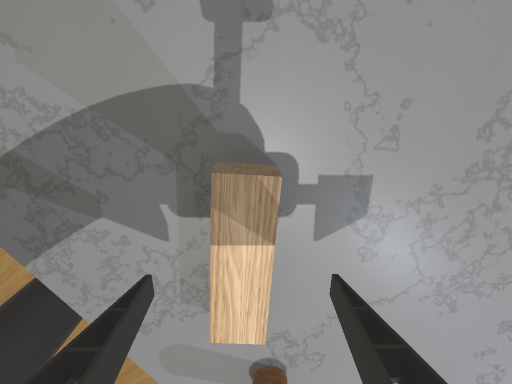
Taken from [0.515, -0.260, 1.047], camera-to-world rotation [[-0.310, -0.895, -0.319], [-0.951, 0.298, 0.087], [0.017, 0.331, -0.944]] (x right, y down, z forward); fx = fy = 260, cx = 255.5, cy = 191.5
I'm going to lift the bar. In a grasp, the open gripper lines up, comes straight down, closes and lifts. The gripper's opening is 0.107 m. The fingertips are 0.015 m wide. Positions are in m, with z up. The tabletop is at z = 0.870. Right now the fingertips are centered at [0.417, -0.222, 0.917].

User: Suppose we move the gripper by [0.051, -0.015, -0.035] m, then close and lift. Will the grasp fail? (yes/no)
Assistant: no

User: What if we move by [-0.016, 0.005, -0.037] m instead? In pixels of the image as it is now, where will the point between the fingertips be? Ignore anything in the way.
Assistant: [244, 271]

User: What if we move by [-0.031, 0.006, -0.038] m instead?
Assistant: [249, 285]
